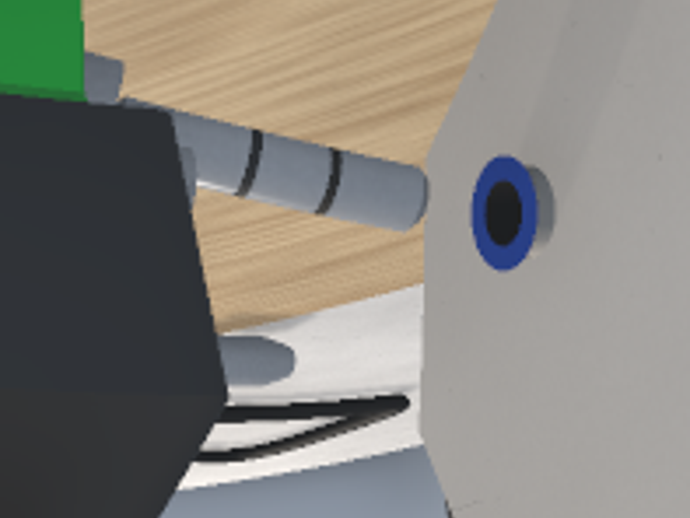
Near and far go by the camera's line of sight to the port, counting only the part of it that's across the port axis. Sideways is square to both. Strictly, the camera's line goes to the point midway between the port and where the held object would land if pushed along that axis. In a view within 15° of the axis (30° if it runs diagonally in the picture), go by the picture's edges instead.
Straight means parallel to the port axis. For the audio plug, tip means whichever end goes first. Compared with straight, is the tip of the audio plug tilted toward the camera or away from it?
The tip is tilted 9° toward the camera.

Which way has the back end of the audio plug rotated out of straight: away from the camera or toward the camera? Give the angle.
Away from the camera, 9°

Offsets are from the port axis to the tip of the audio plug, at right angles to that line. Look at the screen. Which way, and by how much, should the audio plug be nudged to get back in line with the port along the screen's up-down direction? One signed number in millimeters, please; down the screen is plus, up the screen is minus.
+1.6 mm

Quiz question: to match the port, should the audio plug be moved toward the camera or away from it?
Away from it

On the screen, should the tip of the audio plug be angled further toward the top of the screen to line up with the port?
Yes

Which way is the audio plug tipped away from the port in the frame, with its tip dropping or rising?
dropping

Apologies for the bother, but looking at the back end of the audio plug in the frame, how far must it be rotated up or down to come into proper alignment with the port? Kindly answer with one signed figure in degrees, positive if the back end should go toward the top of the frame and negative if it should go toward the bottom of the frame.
-13°
